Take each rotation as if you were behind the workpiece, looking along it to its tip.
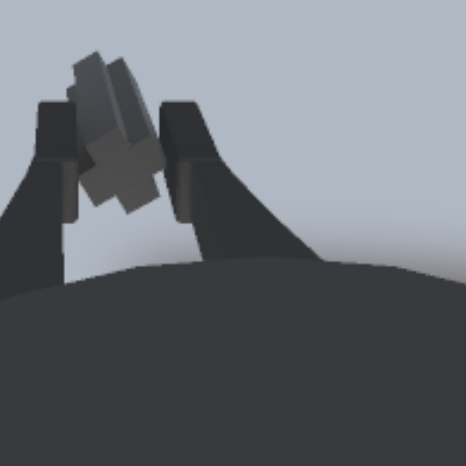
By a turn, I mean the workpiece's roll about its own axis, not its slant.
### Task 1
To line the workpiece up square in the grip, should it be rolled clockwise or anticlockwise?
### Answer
Clockwise
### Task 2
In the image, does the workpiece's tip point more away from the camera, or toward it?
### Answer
Away
